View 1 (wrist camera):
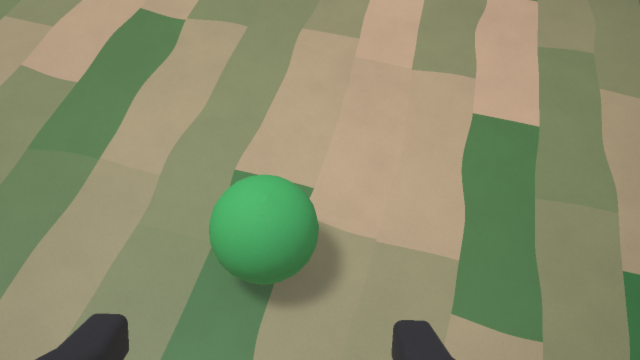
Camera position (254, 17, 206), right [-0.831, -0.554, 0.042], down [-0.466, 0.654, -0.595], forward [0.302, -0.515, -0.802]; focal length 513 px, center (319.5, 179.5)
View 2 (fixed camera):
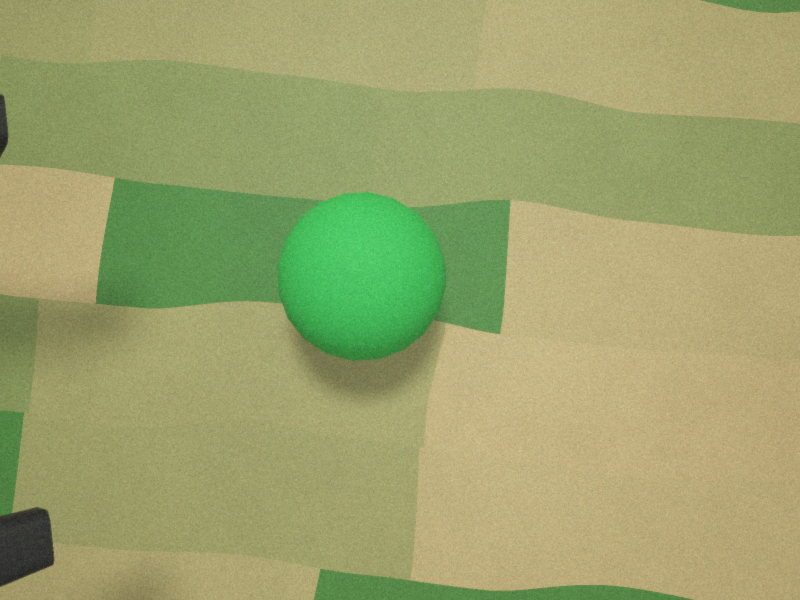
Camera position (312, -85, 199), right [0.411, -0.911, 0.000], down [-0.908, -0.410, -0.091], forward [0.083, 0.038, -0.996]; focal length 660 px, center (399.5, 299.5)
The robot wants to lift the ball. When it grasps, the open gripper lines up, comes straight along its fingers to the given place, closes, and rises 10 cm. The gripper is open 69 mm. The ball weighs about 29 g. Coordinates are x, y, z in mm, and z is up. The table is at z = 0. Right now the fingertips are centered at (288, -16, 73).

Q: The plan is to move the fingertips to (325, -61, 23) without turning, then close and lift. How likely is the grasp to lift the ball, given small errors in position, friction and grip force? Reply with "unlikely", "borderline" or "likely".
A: likely

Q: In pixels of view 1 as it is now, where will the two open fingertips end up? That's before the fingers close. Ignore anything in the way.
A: (177, 240) and (347, 245)

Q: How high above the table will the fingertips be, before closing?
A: 23 mm
